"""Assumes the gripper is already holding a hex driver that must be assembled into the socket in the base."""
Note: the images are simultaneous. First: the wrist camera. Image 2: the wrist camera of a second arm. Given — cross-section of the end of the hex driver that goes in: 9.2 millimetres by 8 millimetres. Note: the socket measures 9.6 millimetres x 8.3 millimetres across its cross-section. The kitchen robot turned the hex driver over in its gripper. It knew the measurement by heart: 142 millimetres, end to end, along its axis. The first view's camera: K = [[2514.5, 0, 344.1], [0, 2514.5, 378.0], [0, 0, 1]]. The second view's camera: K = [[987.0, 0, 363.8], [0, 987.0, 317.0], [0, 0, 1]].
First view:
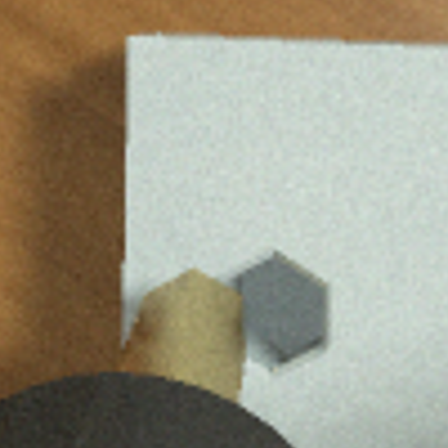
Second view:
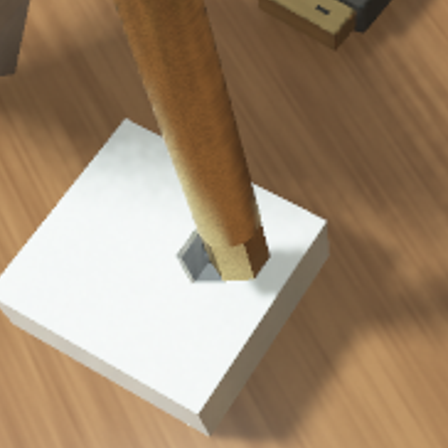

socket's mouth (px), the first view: (270, 315)
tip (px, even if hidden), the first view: (194, 321)
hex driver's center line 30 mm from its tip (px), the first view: (169, 416)
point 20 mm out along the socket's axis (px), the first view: (231, 350)
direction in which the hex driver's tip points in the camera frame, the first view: [0.00, -0.24, 0.97]
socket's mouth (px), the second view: (211, 255)
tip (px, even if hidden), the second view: (240, 260)
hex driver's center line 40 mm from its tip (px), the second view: (180, 67)
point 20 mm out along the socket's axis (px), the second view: (190, 189)
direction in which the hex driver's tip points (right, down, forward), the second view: [0.07, 0.50, 0.86]
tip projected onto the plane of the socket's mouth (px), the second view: (243, 270)
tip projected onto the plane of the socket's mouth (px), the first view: (202, 315)
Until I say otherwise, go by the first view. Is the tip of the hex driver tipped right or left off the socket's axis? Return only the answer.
left
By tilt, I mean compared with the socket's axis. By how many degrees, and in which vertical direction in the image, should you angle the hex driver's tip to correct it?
5° down
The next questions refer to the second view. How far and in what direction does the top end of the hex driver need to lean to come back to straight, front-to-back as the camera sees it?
8° toward the camera
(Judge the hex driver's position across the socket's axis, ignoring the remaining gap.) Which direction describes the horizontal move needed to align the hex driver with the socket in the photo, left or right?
Left
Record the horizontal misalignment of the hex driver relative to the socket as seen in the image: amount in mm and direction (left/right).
4.0 mm right
